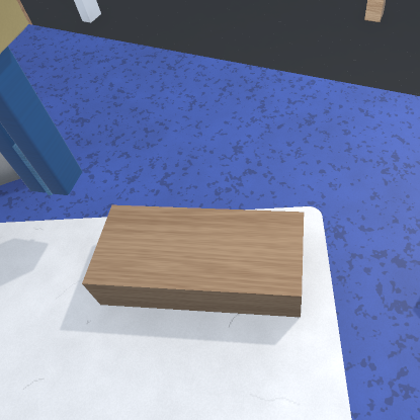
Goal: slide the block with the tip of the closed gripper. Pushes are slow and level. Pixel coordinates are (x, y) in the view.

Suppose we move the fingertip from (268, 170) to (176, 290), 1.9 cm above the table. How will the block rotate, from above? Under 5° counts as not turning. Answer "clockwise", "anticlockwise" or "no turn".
clockwise
